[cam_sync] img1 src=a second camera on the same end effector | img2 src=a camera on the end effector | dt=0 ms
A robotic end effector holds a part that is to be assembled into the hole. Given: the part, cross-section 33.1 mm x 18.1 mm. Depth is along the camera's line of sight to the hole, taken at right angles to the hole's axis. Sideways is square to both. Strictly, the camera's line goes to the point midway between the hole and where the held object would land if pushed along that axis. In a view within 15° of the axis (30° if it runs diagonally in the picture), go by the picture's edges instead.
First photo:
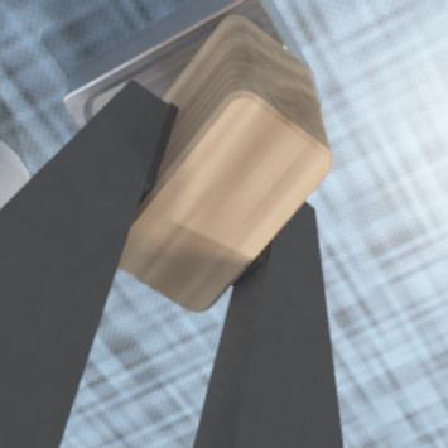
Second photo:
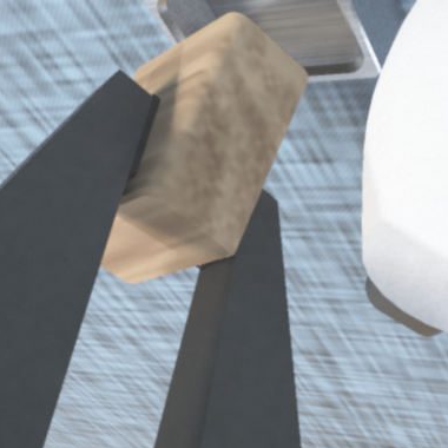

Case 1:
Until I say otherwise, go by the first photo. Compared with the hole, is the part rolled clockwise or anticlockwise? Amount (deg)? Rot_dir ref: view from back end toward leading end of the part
anticlockwise, 22°
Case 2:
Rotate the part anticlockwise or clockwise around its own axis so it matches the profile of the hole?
clockwise
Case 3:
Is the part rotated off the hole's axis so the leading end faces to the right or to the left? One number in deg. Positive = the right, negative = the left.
0
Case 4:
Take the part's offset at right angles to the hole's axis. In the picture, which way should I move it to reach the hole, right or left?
left
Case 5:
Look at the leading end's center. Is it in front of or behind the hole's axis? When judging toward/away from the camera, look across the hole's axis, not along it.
in front
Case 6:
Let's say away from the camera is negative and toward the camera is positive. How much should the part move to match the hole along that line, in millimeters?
-2.5 mm
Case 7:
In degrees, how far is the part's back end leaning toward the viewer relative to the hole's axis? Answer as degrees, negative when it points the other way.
3
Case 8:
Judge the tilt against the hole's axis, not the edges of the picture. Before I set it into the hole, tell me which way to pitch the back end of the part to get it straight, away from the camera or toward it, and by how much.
Away from the camera by 3°
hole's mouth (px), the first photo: (194, 107)
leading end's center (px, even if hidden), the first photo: (216, 115)
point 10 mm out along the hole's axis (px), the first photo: (193, 130)
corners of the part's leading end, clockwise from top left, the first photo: (233, 12), (311, 74), (200, 208), (122, 155)
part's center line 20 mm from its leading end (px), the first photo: (217, 162)
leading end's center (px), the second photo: (220, 72)
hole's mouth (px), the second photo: (259, 34)
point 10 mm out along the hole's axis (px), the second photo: (240, 74)
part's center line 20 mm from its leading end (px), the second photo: (178, 161)
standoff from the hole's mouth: 0.0090 m
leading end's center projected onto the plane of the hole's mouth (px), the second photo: (238, 36)
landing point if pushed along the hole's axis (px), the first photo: (215, 94)
